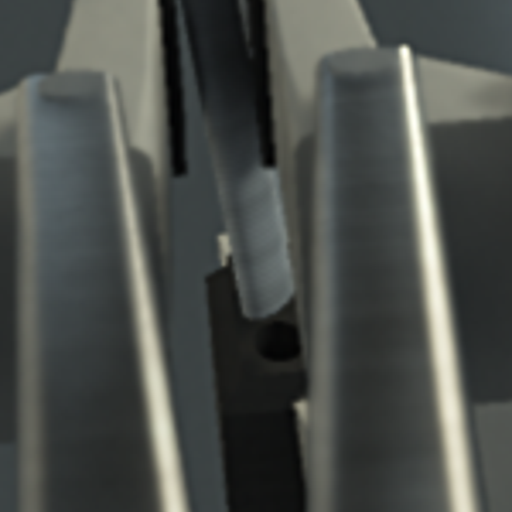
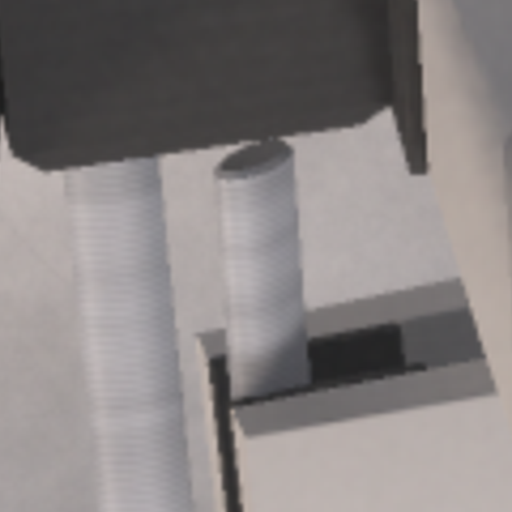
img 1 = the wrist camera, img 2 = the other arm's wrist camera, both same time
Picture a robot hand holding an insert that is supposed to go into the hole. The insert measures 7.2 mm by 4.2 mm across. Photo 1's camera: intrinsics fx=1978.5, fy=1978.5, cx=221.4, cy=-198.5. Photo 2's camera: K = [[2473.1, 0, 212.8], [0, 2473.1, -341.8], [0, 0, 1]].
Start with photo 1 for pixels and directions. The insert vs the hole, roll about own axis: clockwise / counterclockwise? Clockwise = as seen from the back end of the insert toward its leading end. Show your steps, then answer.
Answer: Across its leading end, its midline runs from (254, 302) to (284, 304)
Matched to the hole, that would run from (253, 306) to (286, 300)
So it's rolled about 32° clockwise
Answer: clockwise
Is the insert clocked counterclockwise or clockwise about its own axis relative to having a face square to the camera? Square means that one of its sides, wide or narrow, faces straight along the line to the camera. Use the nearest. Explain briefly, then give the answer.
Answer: Across its leading end, its midline runs from (254, 302) to (284, 304)
Square to the camera, that would run from (253, 306) to (286, 299)
So it's rolled about 32° clockwise
Answer: clockwise
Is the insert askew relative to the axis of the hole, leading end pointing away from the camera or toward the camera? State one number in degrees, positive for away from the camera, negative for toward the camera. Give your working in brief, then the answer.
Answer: Leading end at (269, 303)
20 mm back along its center line: (230, 107)
If it were straight, that would be at (255, 103)
The difference has a component of 0.5 px toward the camera
At about 4.05 px/mm, that's 0.5 / 4.05 = 0.1 mm
Its back end leans asin(0.1 / 20) = 0° that way
Answer: 0
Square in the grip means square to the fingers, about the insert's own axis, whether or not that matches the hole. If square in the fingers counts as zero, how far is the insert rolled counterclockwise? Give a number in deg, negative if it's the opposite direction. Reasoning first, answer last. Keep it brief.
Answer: Across its leading end, its midline runs from (254, 302) to (284, 304)
Square in the fingers, that would run from (253, 306) to (286, 300)
So it's rolled about 30° clockwise
Answer: -30
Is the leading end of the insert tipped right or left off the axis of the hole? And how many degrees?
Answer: right, 6°
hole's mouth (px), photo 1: (279, 341)
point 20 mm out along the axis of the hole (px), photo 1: (265, 142)
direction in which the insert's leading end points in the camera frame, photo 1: [0.18, 0.96, 0.23]
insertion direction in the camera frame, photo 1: [0.07, 0.97, 0.22]
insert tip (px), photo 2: (253, 155)
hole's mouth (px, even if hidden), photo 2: (266, 112)
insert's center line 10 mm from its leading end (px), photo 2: (262, 275)
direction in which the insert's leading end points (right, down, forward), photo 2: [-0.07, -0.96, -0.26]
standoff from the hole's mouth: 3.3 mm
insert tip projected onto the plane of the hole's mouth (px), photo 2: (249, 112)
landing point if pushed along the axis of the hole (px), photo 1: (272, 335)
